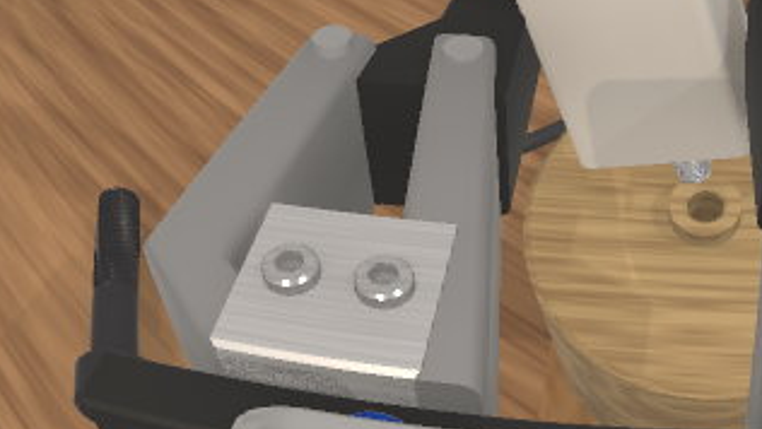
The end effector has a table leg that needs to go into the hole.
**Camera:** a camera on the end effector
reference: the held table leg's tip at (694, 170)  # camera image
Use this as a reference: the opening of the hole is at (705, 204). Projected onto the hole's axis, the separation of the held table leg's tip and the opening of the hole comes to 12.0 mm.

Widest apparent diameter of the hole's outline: 37 px
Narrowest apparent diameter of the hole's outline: 31 px
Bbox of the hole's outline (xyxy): [686, 188, 723, 220]
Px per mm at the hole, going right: 5.7
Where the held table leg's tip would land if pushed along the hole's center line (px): (695, 205)
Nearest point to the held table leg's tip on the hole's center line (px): (704, 168)
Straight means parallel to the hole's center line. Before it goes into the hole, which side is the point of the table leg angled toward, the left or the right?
It's angled toward the right.
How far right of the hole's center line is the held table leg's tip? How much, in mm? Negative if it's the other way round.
-1.7
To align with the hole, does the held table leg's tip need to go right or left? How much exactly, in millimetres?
Right, 1.7 mm
